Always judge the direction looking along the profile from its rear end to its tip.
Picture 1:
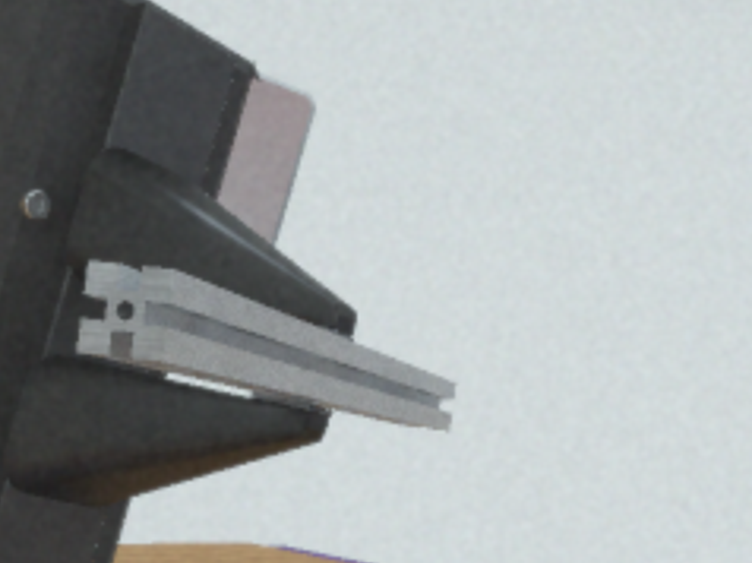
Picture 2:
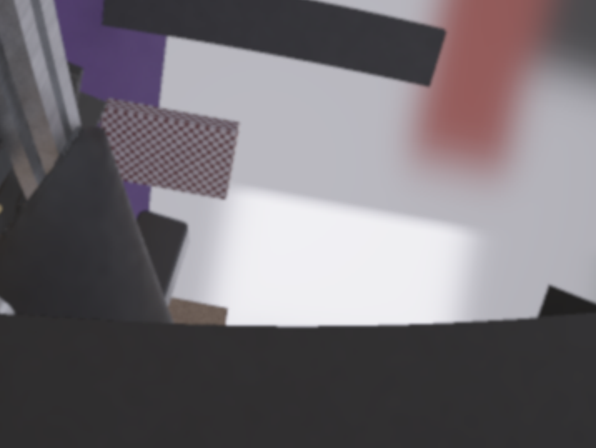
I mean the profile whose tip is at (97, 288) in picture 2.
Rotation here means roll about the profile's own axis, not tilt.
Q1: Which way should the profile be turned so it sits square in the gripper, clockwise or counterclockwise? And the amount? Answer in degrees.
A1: 7° counterclockwise
